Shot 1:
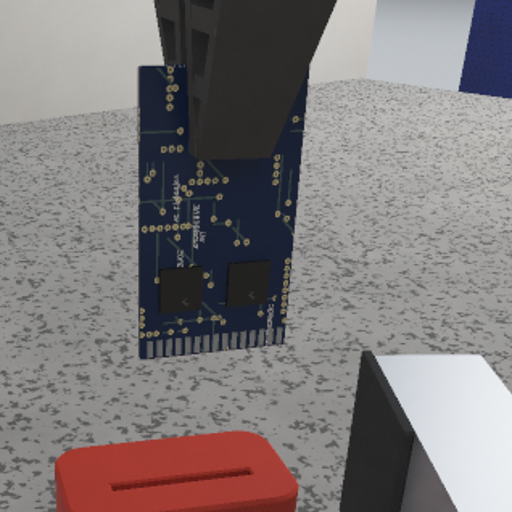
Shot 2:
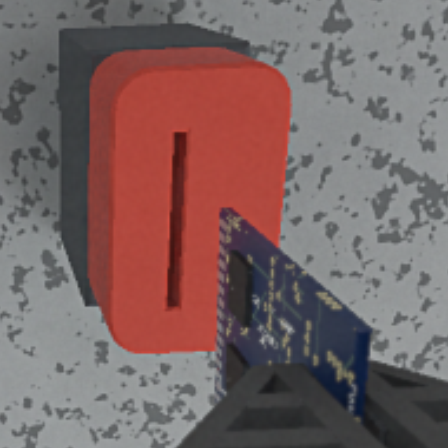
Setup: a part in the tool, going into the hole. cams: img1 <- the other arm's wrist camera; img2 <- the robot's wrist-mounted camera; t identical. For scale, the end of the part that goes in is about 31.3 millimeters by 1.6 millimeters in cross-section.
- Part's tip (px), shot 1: (212, 351)
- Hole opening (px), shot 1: (181, 478)
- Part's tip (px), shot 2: (221, 307)
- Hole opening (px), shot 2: (176, 223)
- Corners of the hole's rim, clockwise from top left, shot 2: (174, 132), (187, 131), (179, 307), (166, 308)
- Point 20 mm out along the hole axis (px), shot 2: (201, 254)
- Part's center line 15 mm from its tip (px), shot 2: (248, 340)
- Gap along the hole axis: 30 mm
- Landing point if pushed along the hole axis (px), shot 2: (182, 254)
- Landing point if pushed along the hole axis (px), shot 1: (205, 472)
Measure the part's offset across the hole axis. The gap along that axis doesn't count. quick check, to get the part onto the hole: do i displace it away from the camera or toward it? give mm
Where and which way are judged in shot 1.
toward the camera, 3 mm
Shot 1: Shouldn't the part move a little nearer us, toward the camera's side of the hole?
Yes
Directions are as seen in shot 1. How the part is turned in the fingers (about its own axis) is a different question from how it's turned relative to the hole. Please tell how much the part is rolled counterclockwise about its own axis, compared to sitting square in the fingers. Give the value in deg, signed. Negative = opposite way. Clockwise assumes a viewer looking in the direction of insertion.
2
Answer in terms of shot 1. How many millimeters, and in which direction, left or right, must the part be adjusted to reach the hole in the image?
5 mm, left
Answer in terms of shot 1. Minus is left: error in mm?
5 mm
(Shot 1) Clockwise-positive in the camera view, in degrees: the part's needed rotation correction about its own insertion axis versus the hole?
2°
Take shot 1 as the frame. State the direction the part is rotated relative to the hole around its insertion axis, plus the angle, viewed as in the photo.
counterclockwise, 2°
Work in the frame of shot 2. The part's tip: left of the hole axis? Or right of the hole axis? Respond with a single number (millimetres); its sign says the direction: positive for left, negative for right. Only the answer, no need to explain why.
-2
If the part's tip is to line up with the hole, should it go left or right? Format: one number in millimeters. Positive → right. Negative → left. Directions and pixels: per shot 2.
-2
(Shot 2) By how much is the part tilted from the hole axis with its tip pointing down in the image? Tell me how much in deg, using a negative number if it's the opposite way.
0
